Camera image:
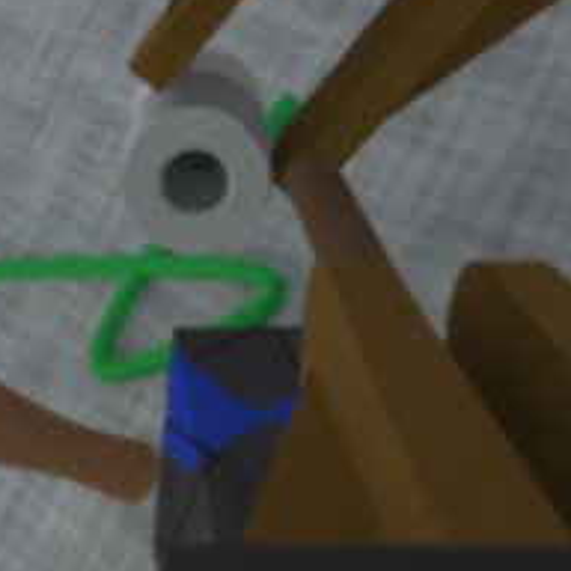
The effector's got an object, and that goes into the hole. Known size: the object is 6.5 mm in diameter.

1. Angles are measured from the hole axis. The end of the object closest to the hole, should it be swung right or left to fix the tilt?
It should be swung right.
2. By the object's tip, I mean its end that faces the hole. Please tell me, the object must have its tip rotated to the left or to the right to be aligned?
To the right.
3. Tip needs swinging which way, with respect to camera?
Toward the camera.
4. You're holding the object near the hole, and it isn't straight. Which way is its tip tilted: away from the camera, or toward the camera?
away
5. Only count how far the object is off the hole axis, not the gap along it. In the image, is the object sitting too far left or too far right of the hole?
Right
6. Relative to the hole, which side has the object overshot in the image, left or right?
Right
